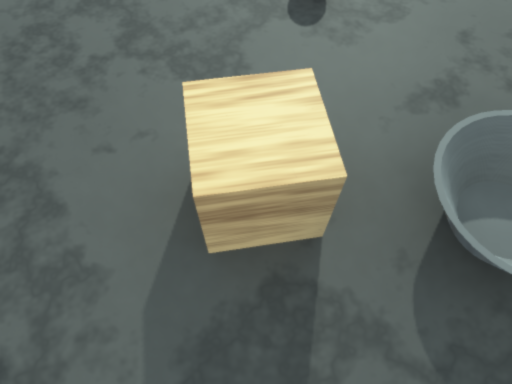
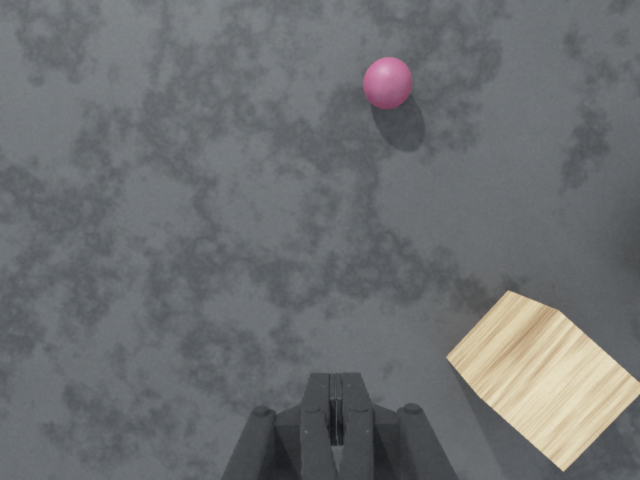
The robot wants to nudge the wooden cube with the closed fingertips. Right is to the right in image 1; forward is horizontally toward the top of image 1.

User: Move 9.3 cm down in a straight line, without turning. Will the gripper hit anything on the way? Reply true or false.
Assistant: false
